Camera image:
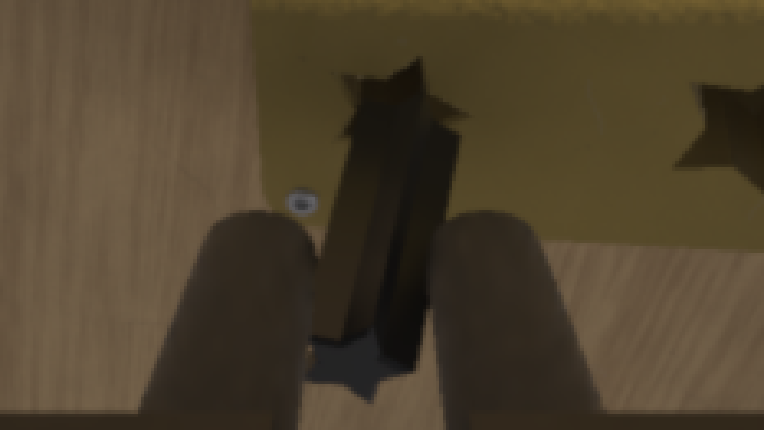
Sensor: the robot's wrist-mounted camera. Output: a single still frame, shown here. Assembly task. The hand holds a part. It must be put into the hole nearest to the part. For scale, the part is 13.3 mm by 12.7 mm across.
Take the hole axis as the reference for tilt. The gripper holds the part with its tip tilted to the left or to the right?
The tip is tilted to the right.
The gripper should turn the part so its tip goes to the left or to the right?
So the tip goes to the left.
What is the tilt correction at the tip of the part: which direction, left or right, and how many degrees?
Left, 6°
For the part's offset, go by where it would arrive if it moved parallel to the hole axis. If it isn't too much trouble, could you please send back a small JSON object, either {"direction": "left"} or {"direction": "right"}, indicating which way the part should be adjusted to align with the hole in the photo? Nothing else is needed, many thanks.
{"direction": "left"}
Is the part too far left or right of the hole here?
right
